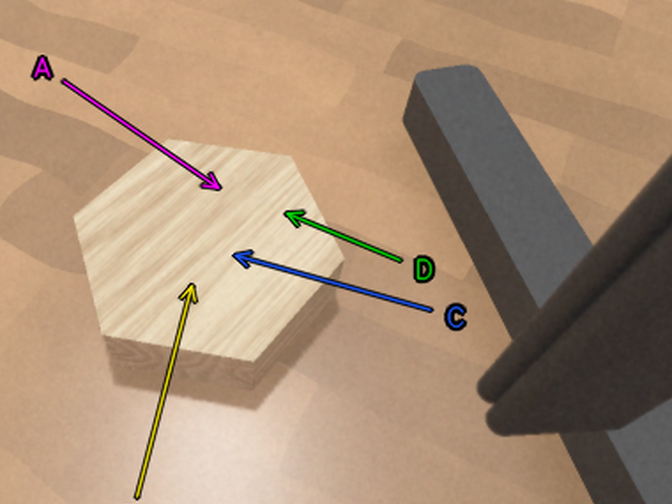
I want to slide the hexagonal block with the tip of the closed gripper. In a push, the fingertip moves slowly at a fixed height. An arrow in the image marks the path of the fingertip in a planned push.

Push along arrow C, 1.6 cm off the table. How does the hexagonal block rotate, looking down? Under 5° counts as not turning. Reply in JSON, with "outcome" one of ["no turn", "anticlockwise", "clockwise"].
{"outcome": "no turn"}
